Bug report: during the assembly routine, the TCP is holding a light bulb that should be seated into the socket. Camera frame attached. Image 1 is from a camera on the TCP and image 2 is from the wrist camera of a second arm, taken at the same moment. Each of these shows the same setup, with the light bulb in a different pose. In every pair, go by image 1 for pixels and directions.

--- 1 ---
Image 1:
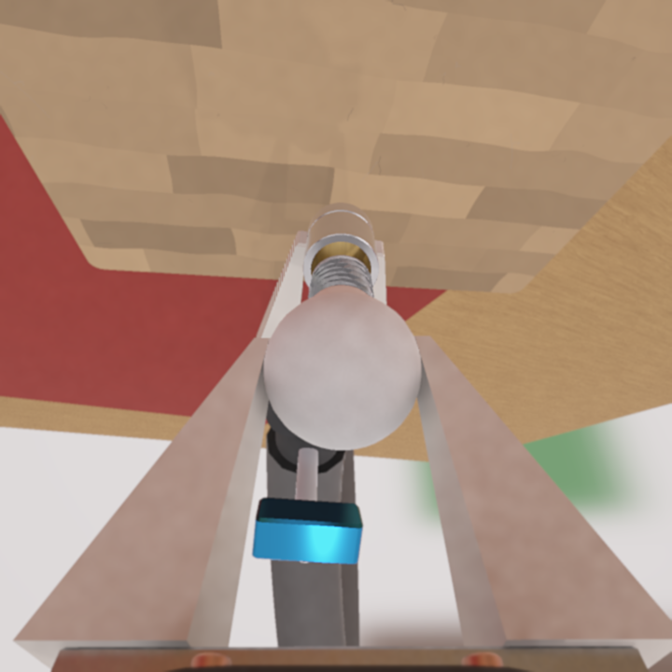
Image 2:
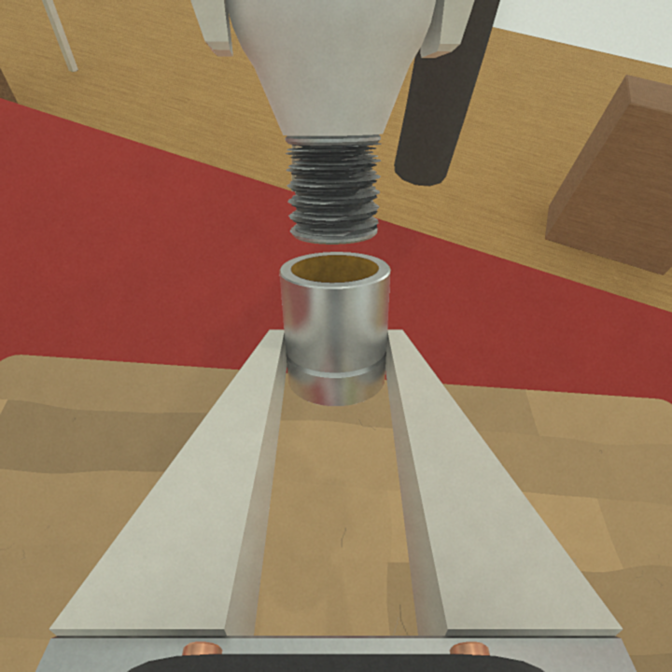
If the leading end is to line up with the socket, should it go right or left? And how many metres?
0.0000 m
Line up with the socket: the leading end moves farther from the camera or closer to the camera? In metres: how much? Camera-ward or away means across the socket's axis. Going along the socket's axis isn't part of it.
0.0000 m
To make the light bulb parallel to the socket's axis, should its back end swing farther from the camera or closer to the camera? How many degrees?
0 degrees
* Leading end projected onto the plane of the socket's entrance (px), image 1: (341, 270)
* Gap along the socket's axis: 0.0103 m

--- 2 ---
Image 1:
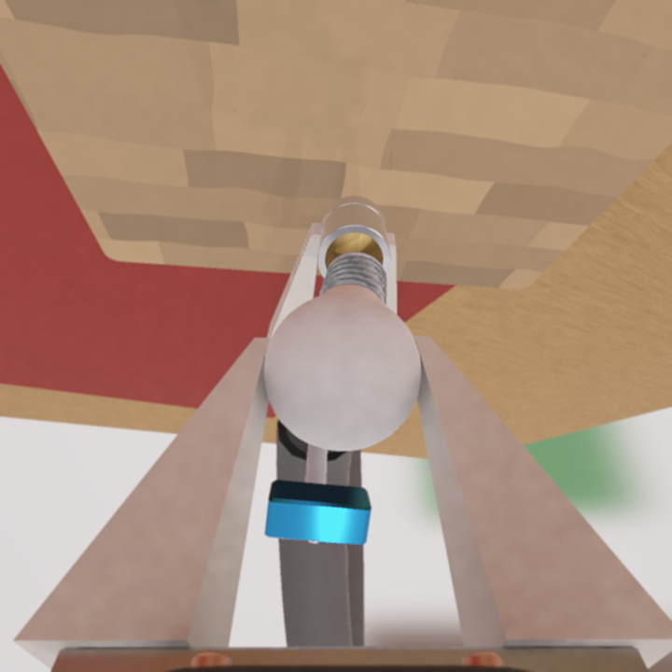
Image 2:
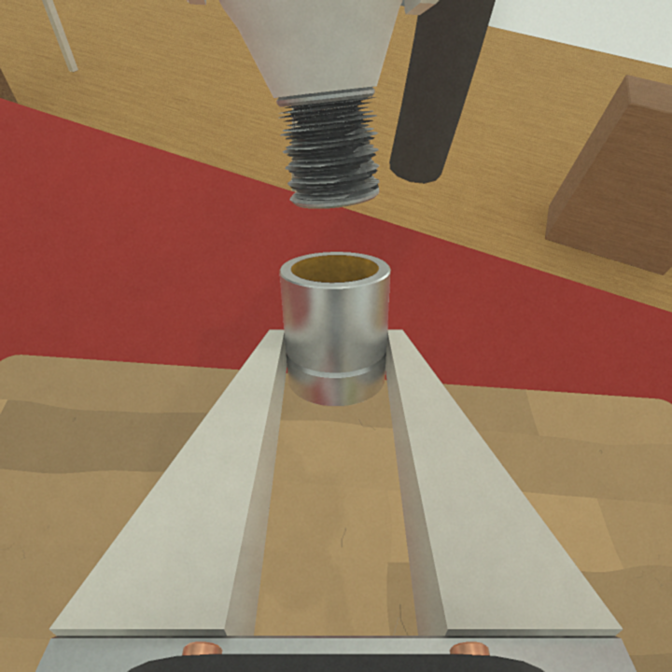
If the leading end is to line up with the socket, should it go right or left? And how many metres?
Left, 0.0007 m
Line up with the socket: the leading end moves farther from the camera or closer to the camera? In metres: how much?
Farther, 0.0018 m
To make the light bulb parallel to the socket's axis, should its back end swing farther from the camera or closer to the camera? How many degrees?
Closer, 2 degrees
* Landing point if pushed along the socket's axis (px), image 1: (355, 257)
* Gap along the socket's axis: 0.0199 m

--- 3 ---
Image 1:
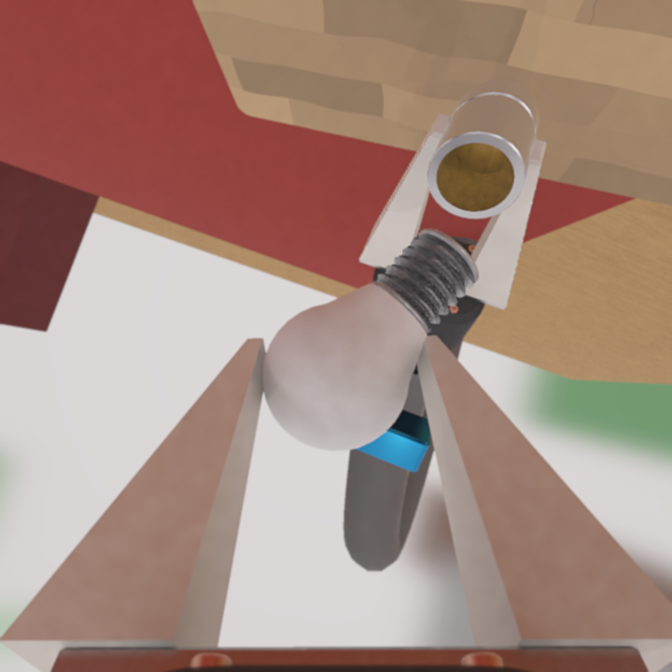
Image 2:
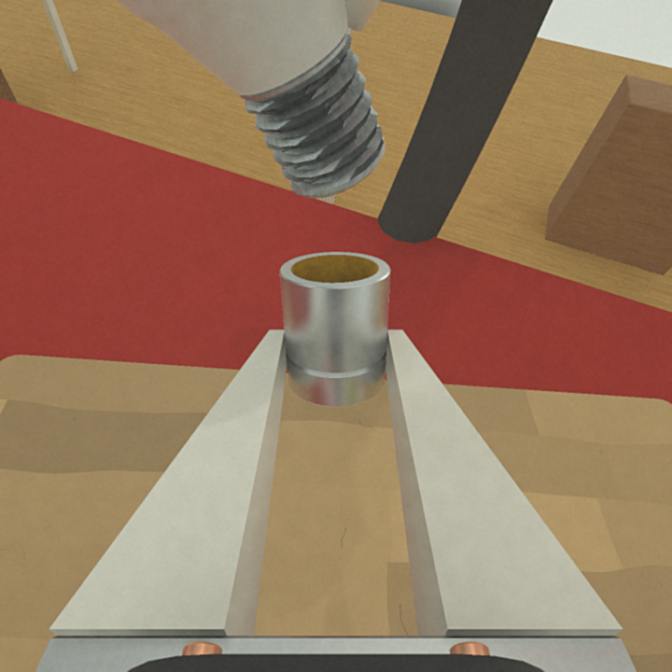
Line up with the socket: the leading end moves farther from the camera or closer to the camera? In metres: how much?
Closer, 0.0096 m
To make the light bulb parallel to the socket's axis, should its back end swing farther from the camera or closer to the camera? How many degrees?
Closer, 25 degrees
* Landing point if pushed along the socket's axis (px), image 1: (467, 202)
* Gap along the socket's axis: 0.0296 m
